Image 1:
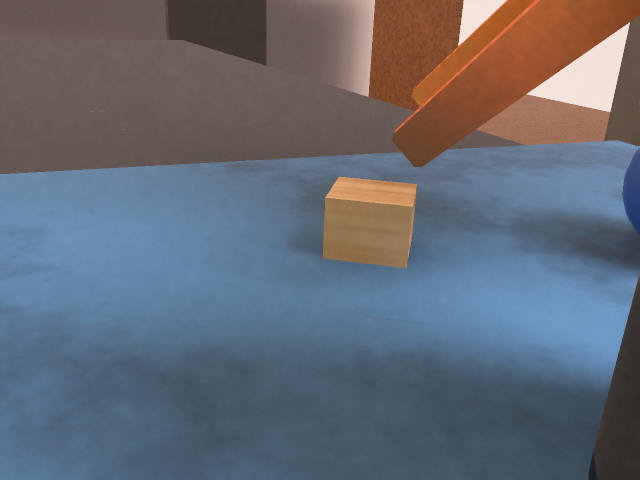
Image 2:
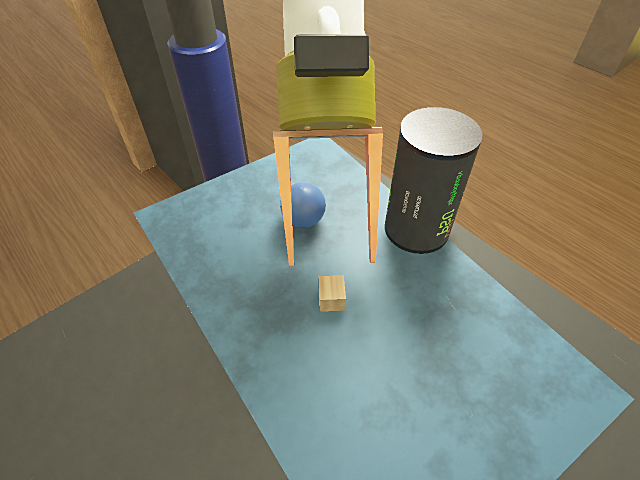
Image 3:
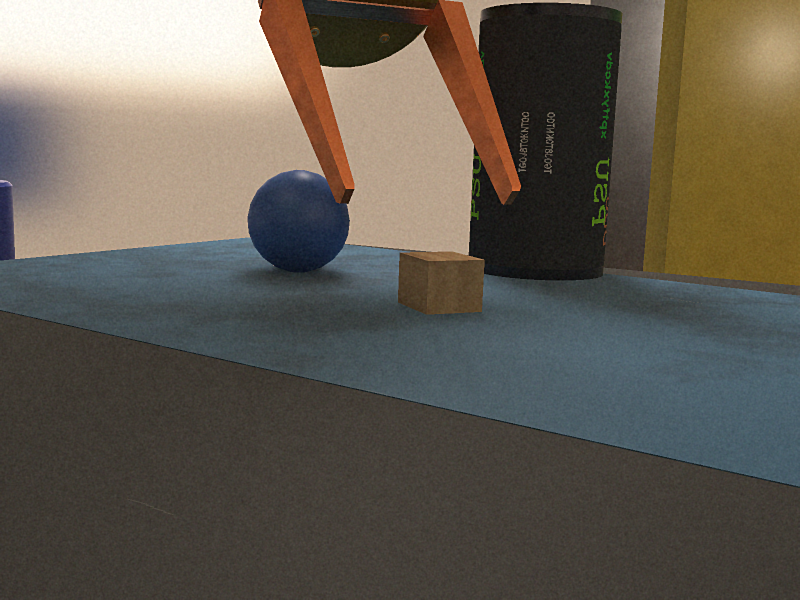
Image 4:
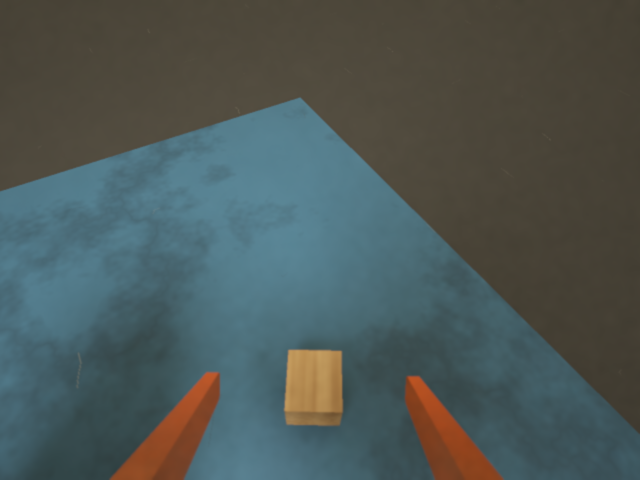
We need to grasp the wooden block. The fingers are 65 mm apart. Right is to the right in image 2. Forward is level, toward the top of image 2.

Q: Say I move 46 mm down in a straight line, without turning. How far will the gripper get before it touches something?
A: About 38 mm
